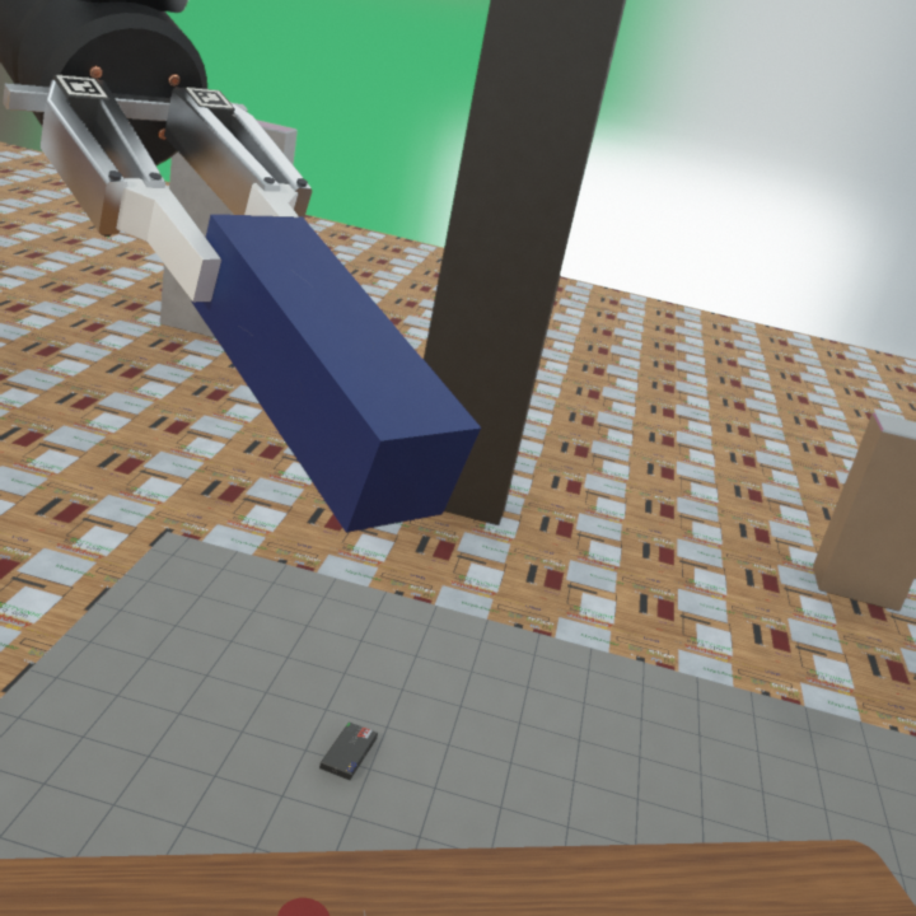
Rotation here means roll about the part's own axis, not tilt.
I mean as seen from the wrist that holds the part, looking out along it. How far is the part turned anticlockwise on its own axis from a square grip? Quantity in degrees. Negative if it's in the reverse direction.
0.0
